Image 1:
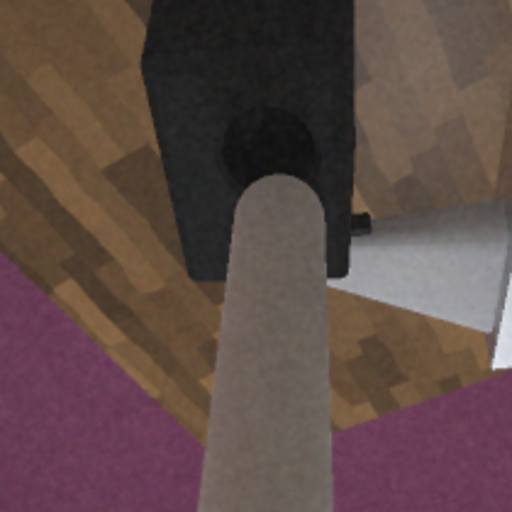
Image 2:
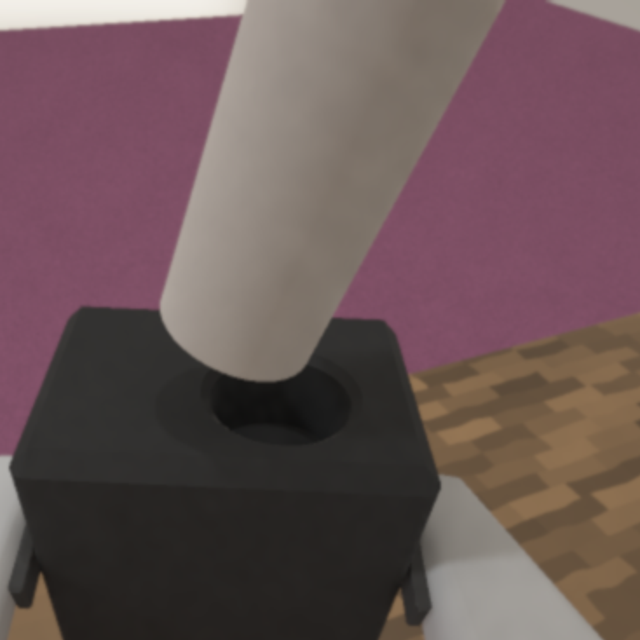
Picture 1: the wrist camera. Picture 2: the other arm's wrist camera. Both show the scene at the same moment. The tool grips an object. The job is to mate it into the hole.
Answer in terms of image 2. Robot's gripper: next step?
Tilt the object's back end 17 degrees left and 3 degrees away from the camera, pivoting on its tip. Move the object 5 mm right and 2 mm away from the camera. Then push it straight in.
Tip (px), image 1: (279, 223)
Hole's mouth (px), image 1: (268, 157)
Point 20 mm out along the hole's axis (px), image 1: (258, 243)
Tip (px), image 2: (237, 326)
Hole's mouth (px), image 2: (281, 392)
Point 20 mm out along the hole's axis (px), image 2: (303, 207)
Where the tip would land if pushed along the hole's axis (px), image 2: (233, 401)
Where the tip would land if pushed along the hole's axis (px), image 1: (283, 185)

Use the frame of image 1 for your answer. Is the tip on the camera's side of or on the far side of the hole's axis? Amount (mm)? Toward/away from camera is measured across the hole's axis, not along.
5 mm to the far side

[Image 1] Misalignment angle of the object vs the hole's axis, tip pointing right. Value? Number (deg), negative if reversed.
-1

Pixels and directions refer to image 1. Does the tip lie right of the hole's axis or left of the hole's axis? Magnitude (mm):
3 mm right

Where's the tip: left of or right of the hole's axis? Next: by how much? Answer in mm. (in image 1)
3 mm right
